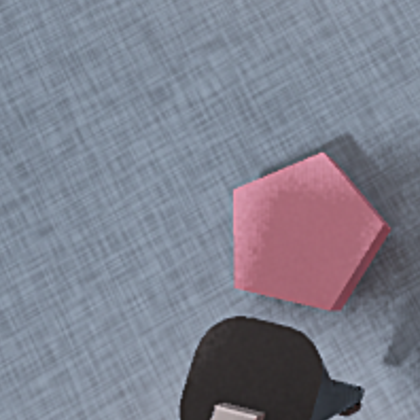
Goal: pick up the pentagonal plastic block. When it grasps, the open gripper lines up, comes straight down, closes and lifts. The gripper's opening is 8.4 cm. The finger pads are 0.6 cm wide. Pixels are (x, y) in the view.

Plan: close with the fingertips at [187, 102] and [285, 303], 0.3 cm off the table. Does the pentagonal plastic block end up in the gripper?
No
